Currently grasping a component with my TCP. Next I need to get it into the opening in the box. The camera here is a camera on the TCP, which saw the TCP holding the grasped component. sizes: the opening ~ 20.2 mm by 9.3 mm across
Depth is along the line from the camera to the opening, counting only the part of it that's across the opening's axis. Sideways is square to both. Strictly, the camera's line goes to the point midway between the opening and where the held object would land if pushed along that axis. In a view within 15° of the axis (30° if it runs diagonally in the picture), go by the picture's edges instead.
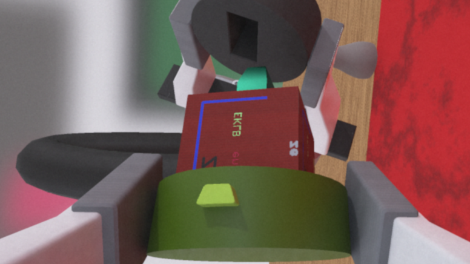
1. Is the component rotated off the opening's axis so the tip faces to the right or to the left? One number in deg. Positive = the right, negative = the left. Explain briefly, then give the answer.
Tip at (261, 78)
50 mm back along its center line: (252, 256)
If it were straight, that would be at (188, 245)
The difference has a component of 62.4 px to the right
At about 4.18 px/mm, that's 62.4 / 4.18 = 14.9 mm
Its tail end leans asin(14.9 / 50) = 17° that way, so its tip points to the left
So: -17
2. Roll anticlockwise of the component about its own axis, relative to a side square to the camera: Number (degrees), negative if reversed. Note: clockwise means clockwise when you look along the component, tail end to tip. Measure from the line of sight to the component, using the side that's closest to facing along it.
+16
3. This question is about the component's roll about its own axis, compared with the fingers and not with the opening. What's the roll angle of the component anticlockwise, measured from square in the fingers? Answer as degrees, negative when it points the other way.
+16
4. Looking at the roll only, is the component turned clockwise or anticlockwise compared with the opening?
Anticlockwise
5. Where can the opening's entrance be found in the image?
(243, 39)
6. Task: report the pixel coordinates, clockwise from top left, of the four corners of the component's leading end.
(247, 67), (265, 66), (274, 87), (258, 89)
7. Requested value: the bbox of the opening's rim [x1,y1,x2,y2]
[227, 12, 257, 62]
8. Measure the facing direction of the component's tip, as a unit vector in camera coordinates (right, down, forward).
[-0.01, -0.91, 0.42]
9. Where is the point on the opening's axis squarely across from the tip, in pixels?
(229, 67)
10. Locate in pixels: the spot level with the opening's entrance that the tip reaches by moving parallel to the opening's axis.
(274, 49)
